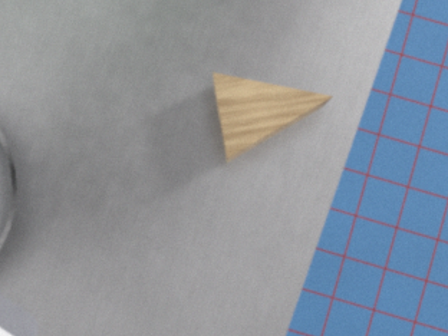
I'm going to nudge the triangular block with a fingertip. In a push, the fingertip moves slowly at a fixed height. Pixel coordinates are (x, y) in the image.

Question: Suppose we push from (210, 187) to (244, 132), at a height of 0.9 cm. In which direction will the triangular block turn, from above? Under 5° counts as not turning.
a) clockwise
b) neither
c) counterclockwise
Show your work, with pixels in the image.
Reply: In the image, it goes mostly up.
The center of mass is at (256, 113).
The push's line passes through the center of mass.
Pushing up, through the center of mass, slides it with almost no turn.
Answer: b
